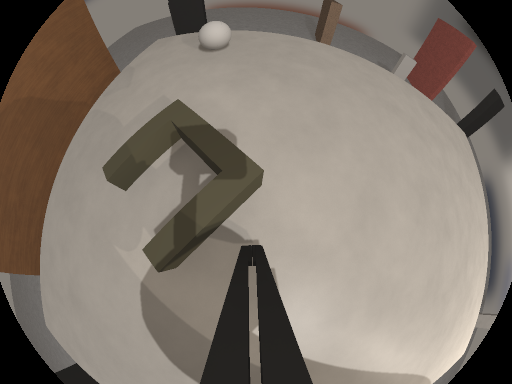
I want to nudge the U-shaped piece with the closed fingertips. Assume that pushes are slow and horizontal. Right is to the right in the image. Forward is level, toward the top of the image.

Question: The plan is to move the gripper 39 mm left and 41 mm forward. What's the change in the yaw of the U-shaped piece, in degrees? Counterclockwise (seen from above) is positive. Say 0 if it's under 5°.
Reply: 0
